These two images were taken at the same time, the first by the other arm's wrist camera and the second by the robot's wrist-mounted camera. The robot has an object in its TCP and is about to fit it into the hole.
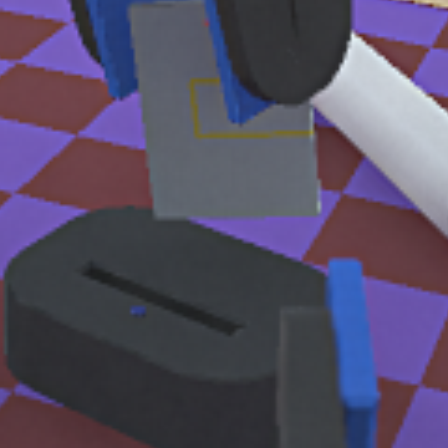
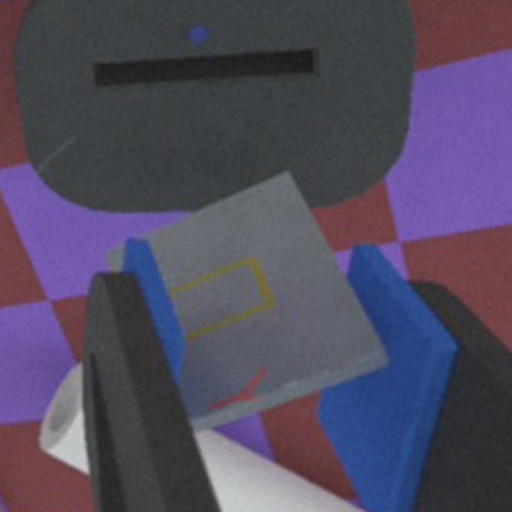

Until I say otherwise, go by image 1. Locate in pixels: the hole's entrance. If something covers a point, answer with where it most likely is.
x=159, y=296

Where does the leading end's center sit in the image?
x=237, y=215

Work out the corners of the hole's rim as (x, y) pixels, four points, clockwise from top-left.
x=79, y=271, x=93, y=262, x=243, y=323, x=230, y=333

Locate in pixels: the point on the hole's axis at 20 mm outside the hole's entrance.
x=166, y=166

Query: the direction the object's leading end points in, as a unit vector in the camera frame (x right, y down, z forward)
[0.12, 0.93, 0.35]

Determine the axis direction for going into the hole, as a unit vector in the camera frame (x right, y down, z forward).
[-0.03, 0.88, 0.47]

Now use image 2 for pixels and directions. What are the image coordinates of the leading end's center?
x=196, y=217

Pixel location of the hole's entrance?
x=199, y=70

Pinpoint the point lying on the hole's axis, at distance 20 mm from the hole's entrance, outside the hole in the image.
x=199, y=157

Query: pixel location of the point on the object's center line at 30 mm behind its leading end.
x=258, y=388

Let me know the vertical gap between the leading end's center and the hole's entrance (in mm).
5.3 mm

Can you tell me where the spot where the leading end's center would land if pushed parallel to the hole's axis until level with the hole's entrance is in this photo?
x=196, y=194

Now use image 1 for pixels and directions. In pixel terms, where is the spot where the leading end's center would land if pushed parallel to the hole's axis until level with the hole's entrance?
x=234, y=247

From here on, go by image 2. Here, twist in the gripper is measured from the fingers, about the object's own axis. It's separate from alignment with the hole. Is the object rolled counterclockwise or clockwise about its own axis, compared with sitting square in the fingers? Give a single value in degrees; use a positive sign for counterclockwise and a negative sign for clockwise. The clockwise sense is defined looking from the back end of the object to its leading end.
32

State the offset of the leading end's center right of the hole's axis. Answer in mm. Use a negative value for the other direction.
-0.2

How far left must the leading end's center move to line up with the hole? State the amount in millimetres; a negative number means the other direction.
-0.2

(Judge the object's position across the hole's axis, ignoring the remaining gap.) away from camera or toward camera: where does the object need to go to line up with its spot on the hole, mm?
toward camera, 17.8 mm

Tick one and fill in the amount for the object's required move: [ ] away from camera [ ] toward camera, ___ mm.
Toward camera, 17.8 mm

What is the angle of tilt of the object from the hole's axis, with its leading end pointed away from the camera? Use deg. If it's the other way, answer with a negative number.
0

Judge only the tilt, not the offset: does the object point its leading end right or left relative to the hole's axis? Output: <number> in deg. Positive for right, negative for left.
-12

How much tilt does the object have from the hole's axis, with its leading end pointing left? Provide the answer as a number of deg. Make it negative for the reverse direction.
12

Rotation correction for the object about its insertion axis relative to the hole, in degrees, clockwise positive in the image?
+21

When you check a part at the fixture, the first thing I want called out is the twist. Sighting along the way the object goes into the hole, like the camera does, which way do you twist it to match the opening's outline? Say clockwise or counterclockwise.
clockwise
